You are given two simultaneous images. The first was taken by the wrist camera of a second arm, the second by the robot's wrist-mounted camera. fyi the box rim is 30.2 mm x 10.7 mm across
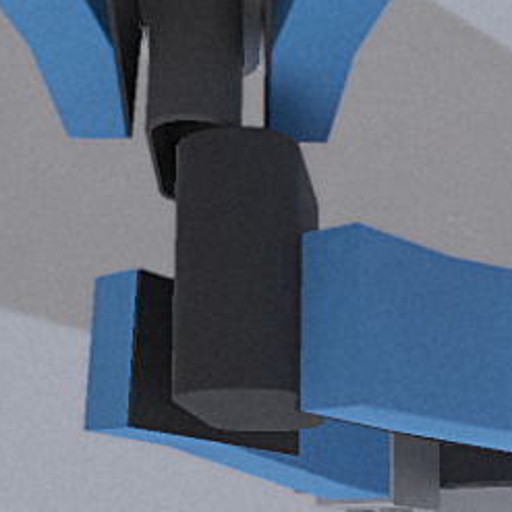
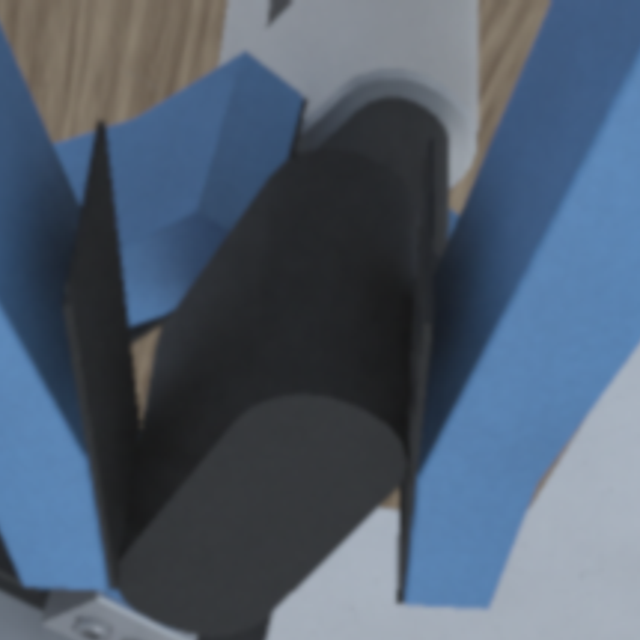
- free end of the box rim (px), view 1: [196, 164]
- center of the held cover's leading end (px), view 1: [252, 178]
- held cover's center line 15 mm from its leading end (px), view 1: [253, 296]
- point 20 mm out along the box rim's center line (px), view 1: [189, 326]
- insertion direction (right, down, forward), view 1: [0.01, -0.95, 0.31]
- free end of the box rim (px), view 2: [319, 336]
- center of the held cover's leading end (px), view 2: [282, 286]
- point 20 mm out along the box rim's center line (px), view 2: [307, 497]
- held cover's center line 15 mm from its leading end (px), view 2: [267, 405]
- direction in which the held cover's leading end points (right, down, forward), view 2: [0.05, -0.84, 0.55]
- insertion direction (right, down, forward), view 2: [0.04, -0.85, 0.53]
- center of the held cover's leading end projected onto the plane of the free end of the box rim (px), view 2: [282, 282]
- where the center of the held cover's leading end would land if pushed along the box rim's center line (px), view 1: [252, 173]

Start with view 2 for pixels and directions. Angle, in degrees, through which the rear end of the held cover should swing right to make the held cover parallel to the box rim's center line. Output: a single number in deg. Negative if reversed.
+1

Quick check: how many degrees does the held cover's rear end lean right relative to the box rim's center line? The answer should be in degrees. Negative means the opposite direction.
-1

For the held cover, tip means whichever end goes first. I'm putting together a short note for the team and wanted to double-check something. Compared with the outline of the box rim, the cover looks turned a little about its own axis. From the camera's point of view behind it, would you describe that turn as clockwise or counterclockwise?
Counterclockwise

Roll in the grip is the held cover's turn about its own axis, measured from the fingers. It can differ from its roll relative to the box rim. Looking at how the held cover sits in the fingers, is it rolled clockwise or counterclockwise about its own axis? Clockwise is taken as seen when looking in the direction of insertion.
clockwise

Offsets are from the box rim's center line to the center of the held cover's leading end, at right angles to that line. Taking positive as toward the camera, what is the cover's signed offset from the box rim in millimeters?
+6 mm

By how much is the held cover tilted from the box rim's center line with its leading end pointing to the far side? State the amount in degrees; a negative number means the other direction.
+1

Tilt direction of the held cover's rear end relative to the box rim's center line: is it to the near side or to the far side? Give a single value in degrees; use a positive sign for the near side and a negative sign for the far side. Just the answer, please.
+1

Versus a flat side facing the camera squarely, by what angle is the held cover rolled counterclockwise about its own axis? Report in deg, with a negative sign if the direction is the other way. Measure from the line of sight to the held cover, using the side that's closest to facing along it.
-24
